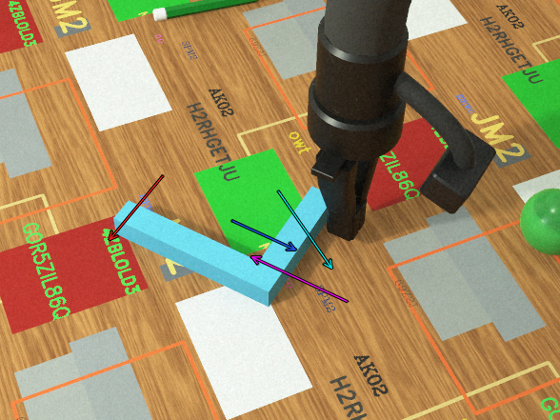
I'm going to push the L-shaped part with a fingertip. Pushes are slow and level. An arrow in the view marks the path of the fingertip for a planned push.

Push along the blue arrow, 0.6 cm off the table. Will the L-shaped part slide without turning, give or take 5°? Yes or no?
No
